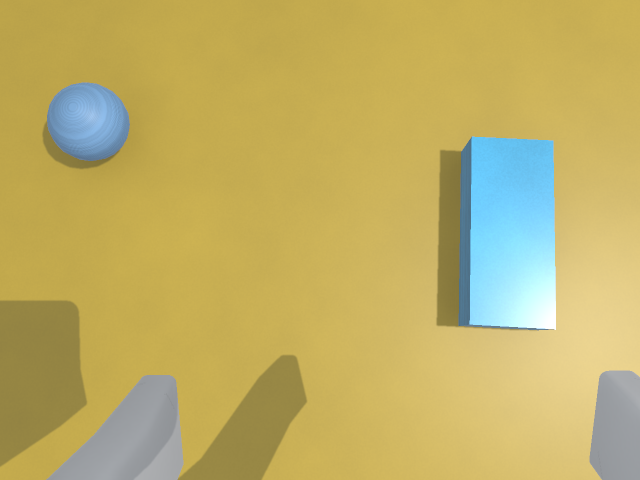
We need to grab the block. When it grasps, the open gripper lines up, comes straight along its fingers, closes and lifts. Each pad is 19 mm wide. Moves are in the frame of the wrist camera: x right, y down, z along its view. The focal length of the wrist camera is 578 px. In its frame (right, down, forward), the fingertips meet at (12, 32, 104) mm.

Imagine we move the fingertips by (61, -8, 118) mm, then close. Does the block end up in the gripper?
Yes.
